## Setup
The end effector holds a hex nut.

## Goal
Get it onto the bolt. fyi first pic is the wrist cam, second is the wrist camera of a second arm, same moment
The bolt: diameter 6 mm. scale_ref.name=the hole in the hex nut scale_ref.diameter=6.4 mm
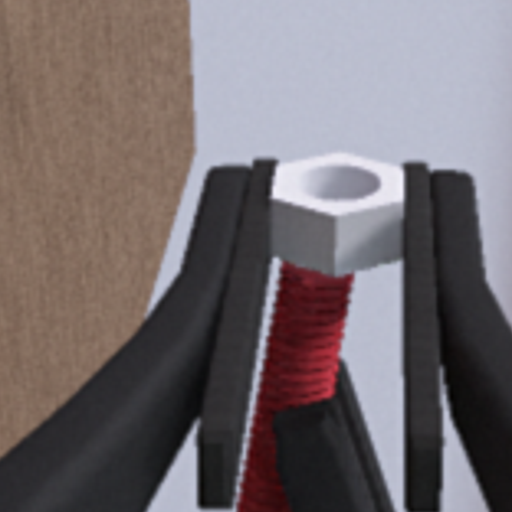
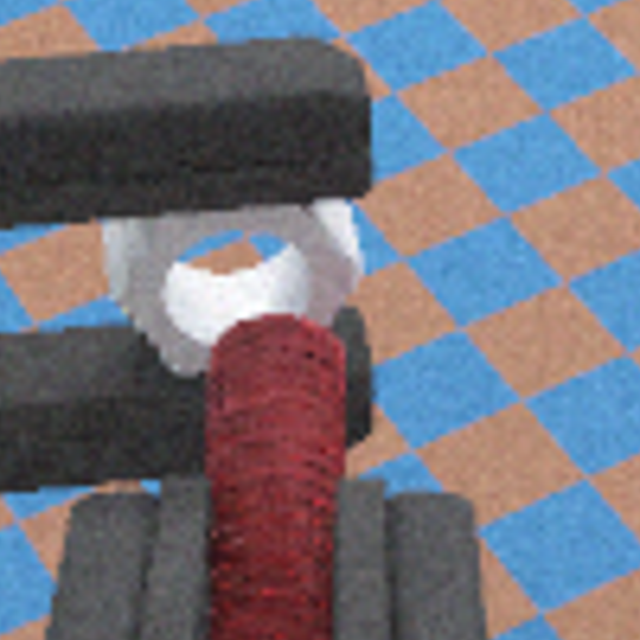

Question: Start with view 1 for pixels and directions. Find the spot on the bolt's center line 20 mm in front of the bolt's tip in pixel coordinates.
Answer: [364, 18]
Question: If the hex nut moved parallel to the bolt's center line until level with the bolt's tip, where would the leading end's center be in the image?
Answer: [331, 278]
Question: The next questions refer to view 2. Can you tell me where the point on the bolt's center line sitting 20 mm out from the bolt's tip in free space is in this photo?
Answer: [284, 33]
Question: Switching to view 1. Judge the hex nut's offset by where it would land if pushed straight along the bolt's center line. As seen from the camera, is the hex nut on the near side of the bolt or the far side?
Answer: near
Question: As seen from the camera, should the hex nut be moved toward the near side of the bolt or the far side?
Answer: far
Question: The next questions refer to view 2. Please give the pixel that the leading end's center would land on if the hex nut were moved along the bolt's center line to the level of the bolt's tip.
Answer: [236, 338]
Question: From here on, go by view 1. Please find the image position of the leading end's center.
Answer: [337, 243]
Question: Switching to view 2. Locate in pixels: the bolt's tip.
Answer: [277, 355]
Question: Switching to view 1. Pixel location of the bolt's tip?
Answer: [318, 267]
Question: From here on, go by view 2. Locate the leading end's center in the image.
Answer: [238, 289]
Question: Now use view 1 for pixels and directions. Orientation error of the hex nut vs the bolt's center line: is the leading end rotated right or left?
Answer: Right
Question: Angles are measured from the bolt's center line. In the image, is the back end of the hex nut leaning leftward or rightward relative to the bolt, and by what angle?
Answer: Leftward, 9°
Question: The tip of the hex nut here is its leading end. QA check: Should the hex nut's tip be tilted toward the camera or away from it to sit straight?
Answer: The tip should be tilted 8° toward the camera.
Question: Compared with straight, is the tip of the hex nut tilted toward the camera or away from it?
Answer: The tip is tilted 8° away from the camera.
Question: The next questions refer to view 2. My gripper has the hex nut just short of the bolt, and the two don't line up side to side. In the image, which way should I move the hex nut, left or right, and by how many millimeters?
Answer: Right, 1.8 mm
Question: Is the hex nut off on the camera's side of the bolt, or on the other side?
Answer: the camera's side
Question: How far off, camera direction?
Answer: 1.0 mm too close to the camera.
